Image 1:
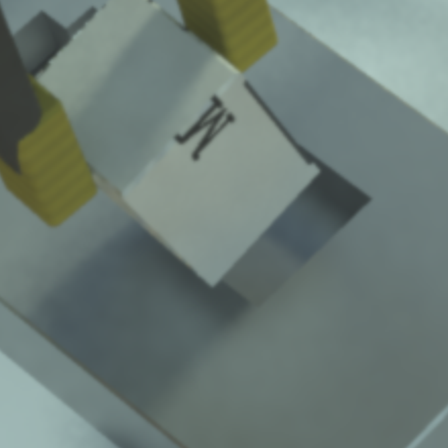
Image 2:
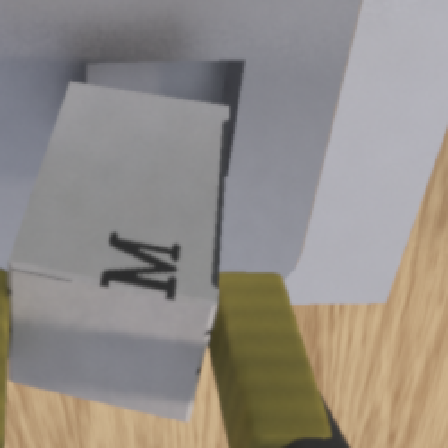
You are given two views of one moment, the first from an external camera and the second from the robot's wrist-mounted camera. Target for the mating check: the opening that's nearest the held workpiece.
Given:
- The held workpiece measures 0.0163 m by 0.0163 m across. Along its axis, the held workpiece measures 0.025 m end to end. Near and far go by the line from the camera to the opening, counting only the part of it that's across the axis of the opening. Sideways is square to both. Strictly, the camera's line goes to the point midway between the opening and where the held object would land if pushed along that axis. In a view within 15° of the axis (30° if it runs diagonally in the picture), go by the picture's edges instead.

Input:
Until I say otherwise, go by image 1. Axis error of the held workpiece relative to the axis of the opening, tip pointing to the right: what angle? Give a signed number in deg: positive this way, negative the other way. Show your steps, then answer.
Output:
Tip at x=214, y=185
20 mm back along its center line: x=144, y=108
If it were straight, that would be at x=177, y=76
The difference has a component of 40.9 px to the left
At about 10.37 px/mm, that's 40.9 / 10.37 = 3.9 mm
Its rear end leans asin(3.9 / 20) = 11° that way, so its tip points to the right
Final answer: +11
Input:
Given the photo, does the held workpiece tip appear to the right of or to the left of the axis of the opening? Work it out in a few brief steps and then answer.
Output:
Tip at x=214, y=185, opening at x=257, y=208
Gap along the axis ≈ 6.8 mm
Pushed straight in, it lands at x=226, y=219
Its miss has a component of 33.2 px to the left
Scale that way ≈ 9.46 px/mm
Offset = 33.2 / 9.46 = 3.5 mm
Final answer: Left
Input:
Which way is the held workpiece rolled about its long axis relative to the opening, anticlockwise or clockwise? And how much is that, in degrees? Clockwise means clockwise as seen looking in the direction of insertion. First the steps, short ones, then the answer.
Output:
Across its tip, its midline runs from x=161, y=242 to x=267, y=128
Matched to the opening, that would run from x=163, y=244 to x=265, y=126
So it's rolled about 3° clockwise
Final answer: Clockwise, 3°
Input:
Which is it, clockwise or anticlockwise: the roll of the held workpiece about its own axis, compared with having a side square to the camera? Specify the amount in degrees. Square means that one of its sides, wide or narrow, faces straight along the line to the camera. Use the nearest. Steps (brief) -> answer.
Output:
Across its tip, its midline runs from x=161, y=242 to x=267, y=128
Square to the camera, that would run from x=155, y=237 to x=273, y=133
So it's rolled about 6° anticlockwise
Final answer: Anticlockwise, 6°
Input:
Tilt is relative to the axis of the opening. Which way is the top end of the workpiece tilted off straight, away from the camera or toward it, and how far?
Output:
Toward the camera, 6 degrees
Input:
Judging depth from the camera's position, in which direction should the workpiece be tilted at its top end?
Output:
Away from the camera's position
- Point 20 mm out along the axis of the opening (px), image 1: x=224, y=104
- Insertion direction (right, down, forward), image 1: [0.01, 0.49, 0.87]
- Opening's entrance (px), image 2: x=161, y=123
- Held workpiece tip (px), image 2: x=141, y=151
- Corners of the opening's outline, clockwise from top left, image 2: x=87, y=63, x=245, y=59, x=227, y=176, x=86, y=179
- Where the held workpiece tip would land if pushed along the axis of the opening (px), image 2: x=135, y=112
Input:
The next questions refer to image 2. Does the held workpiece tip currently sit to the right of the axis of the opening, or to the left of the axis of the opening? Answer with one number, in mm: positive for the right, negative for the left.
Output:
-2.7
